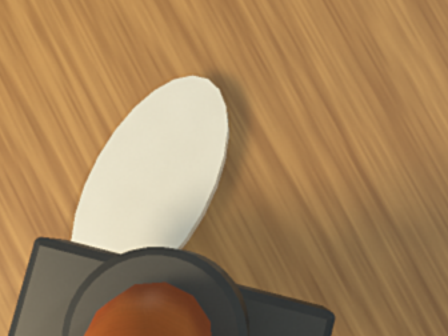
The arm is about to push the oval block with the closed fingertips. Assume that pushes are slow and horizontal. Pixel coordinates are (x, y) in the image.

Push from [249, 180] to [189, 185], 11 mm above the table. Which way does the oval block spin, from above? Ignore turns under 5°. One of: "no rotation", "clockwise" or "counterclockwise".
no rotation
